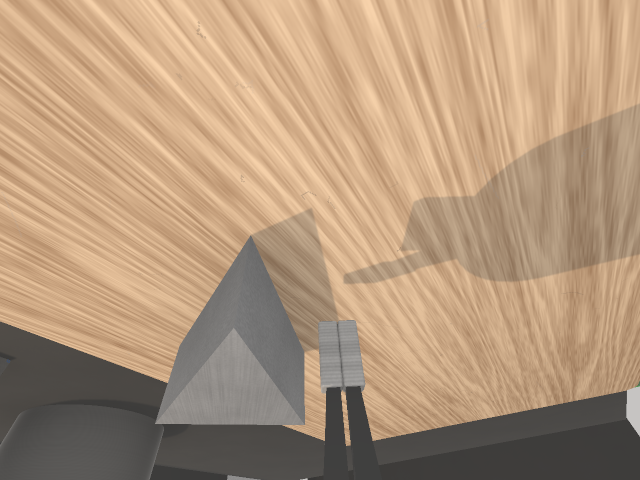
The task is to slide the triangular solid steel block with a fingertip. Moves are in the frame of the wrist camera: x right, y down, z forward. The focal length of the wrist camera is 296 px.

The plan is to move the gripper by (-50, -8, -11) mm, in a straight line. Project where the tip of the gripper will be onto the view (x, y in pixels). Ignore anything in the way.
(207, 311)

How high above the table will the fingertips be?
20 mm

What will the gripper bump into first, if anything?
The triangular solid steel block

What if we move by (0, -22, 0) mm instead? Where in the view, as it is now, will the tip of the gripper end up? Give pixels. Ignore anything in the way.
(336, 273)

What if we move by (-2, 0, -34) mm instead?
(336, 355)

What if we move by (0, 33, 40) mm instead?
(332, 363)

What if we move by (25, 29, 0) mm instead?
(395, 394)
